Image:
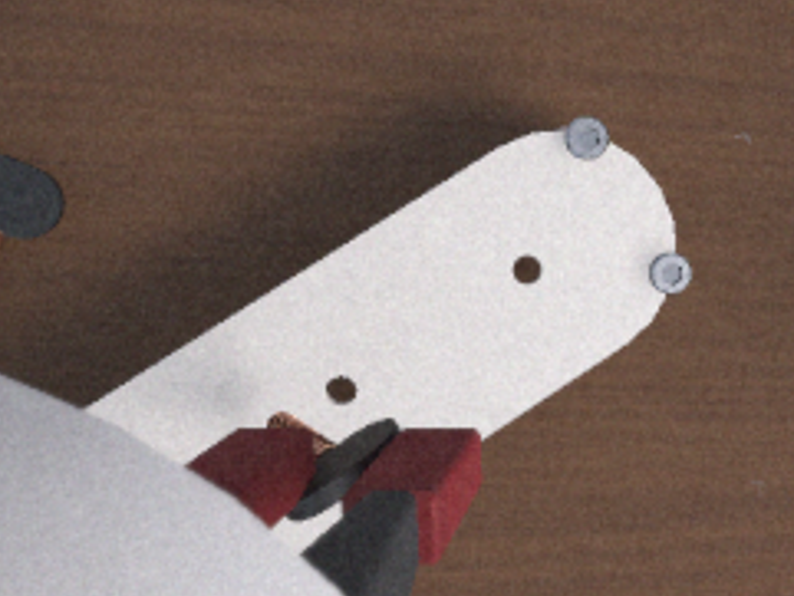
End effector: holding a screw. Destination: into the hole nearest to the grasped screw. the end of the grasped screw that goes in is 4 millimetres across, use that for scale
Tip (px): [280, 425]
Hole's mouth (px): [341, 391]
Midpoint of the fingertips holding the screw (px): [359, 457]
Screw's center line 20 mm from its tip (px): [312, 448]
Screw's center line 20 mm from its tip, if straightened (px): [265, 460]
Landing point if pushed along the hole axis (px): [285, 414]
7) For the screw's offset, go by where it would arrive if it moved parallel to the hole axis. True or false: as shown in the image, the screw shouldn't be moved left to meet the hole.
True
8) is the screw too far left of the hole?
yes
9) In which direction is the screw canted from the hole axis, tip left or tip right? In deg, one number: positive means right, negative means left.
-16
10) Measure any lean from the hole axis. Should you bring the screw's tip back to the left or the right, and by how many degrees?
The right, 16°
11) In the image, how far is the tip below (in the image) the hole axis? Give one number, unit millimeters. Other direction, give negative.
3.0
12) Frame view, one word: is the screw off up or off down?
down
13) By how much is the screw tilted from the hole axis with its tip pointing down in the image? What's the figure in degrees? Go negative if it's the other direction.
3
